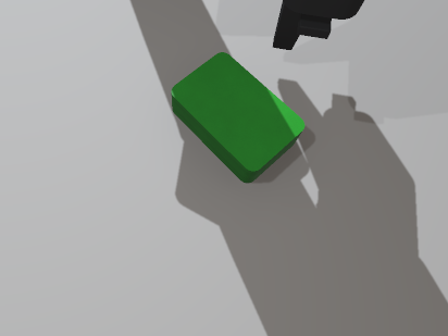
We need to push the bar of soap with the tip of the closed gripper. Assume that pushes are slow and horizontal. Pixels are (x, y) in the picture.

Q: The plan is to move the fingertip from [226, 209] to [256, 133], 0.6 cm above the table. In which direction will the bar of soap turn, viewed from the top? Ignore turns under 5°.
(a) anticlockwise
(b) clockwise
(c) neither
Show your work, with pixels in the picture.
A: In the picture, it goes mostly up.
The center of mass is at [234, 115]. Projected to the push's height, it's at [233, 119].
The push's line passes right of the center of mass.
Pushing up, right of the center of mass, turns it counterclockwise.
Answer: a
